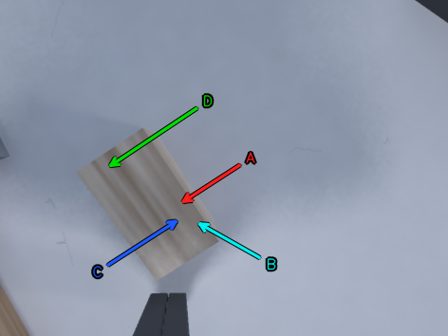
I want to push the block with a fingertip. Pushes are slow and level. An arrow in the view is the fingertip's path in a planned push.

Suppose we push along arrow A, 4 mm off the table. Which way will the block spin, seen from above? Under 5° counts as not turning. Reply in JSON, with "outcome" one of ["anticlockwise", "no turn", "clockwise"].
{"outcome": "clockwise"}
